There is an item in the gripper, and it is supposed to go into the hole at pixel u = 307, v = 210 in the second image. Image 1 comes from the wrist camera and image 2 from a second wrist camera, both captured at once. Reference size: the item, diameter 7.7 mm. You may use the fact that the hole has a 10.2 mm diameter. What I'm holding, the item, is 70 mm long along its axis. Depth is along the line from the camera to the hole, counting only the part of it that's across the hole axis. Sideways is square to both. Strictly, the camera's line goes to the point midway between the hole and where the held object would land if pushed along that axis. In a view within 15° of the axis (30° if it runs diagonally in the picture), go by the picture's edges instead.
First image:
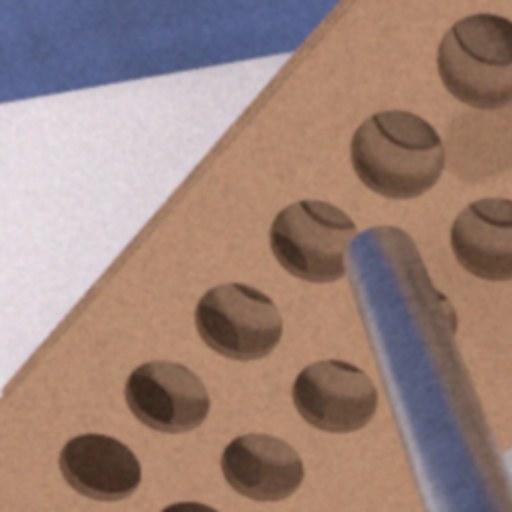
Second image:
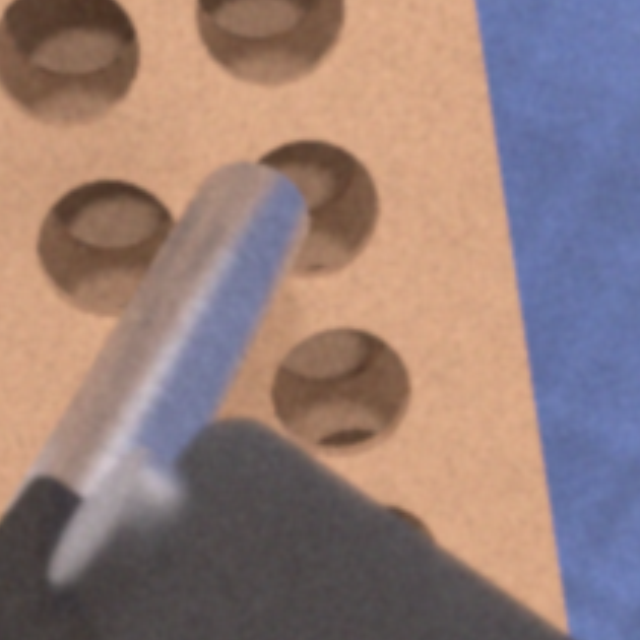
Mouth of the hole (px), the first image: (397,155)
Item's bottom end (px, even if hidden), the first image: (379,255)
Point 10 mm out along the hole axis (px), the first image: (383,192)
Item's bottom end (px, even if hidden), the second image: (252,211)
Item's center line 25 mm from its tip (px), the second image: (136,425)
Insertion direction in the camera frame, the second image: [-0.03, -0.37, 0.93]
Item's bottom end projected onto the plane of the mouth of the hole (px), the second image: (243,159)
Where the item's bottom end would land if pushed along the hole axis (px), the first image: (397,205)
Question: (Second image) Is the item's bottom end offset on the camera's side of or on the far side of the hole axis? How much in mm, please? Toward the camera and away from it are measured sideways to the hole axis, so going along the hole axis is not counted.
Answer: Camera's side, 4.6 mm
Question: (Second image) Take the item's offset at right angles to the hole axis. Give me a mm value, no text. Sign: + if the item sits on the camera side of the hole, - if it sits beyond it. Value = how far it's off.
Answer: 4.6
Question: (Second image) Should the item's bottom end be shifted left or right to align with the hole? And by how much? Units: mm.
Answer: Right, 3.6 mm
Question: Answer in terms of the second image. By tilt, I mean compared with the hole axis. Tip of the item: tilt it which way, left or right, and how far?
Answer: 20° to the left
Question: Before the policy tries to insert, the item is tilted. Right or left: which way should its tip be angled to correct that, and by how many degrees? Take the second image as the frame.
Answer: Left, 20 degrees
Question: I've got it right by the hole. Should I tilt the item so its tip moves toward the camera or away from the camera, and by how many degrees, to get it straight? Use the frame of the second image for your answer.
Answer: Tip away from the camera, 8°
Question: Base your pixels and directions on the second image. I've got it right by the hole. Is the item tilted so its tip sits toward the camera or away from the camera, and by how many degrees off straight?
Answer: Tip toward the camera, 8°
